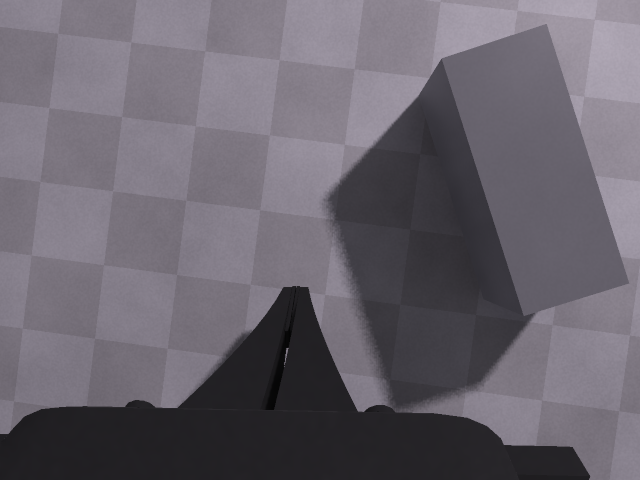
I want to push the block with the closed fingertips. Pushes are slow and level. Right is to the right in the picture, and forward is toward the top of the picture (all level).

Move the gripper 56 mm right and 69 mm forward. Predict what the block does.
It slides, and turns clockwise by about 30° (seen from above).

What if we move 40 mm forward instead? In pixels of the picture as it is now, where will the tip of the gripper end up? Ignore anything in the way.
(297, 155)

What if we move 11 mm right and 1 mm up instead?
(333, 294)

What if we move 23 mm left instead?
(218, 293)
